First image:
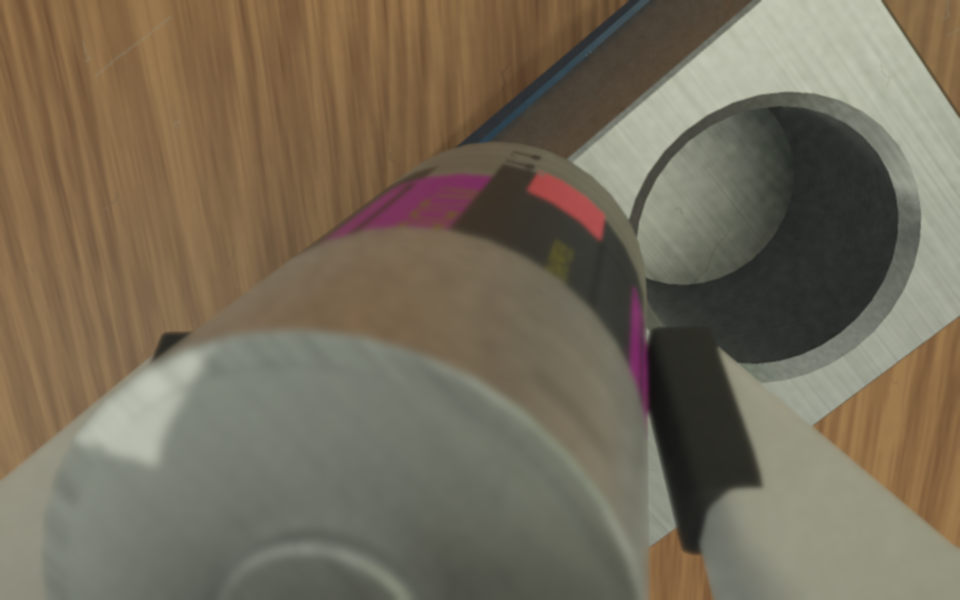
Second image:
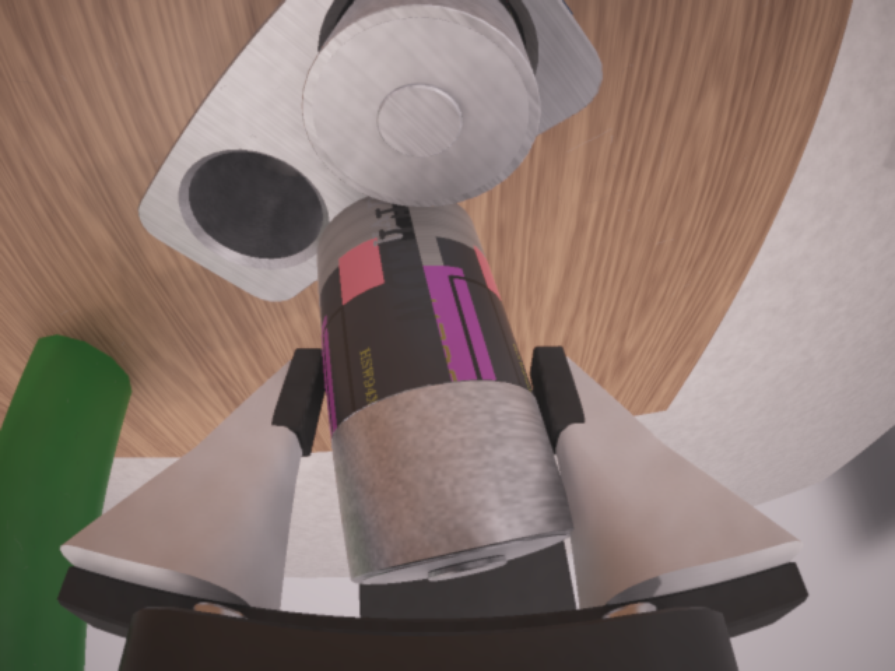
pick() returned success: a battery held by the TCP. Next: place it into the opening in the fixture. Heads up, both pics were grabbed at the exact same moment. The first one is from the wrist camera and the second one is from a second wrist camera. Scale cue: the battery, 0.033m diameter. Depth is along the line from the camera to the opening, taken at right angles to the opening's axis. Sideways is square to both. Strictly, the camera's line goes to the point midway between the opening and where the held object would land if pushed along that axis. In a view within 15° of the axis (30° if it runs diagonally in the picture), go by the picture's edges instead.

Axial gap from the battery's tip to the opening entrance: 13.3 mm
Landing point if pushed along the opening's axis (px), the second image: (402, 209)
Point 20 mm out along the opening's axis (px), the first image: (839, 292)
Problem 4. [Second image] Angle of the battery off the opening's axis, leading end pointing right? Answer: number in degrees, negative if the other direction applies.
-12.0
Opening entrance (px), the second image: (251, 215)
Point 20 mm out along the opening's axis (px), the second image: (225, 279)
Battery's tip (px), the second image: (397, 251)
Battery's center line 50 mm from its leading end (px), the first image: (383, 518)
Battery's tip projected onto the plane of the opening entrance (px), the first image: (491, 255)
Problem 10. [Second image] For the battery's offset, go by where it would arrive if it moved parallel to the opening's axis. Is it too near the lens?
Yes
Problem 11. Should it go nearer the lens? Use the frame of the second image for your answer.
No
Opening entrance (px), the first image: (773, 244)
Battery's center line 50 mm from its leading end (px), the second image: (449, 493)
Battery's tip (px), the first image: (499, 286)
